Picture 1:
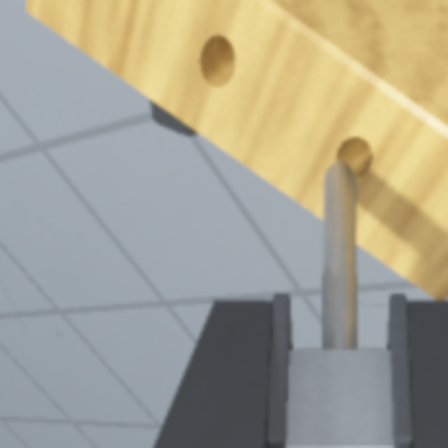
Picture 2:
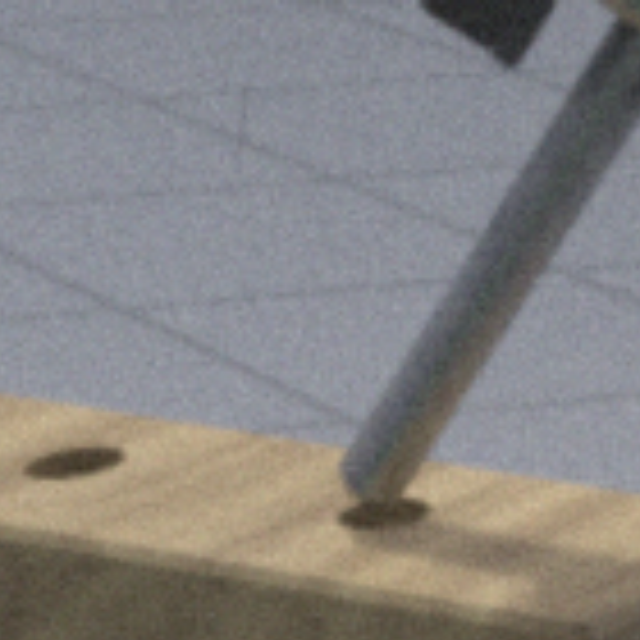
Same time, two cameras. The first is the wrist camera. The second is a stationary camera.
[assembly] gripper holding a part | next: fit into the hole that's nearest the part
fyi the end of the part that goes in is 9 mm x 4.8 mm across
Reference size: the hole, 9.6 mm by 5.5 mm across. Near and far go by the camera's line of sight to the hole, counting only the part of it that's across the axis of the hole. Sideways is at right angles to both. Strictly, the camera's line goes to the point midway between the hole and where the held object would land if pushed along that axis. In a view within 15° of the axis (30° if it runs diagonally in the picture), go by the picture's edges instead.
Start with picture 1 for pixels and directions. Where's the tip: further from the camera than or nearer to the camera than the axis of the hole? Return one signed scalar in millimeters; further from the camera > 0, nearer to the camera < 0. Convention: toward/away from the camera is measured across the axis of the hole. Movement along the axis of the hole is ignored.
+3.2

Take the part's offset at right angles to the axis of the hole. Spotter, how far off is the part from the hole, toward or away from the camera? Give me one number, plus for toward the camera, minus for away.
-3.2 mm

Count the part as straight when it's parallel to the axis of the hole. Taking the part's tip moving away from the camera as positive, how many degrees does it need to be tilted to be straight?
-15°

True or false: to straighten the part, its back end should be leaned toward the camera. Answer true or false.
false

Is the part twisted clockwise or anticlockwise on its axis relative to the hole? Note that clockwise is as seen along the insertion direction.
Anticlockwise

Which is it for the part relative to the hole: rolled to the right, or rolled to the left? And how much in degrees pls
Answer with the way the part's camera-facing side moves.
22° left
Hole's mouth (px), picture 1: [354, 158]
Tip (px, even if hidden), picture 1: [339, 181]
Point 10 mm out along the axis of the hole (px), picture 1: [321, 201]
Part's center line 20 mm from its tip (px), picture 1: [339, 280]
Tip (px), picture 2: [364, 489]
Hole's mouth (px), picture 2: [384, 513]
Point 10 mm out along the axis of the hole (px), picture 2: [391, 370]
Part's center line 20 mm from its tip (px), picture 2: [522, 237]
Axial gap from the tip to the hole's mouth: 2.4 mm
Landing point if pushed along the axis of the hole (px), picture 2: [362, 524]
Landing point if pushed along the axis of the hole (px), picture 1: [347, 170]

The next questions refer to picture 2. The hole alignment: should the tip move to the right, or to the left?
Right

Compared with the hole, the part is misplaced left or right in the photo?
Left

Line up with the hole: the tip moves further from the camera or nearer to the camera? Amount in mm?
2.9 mm further
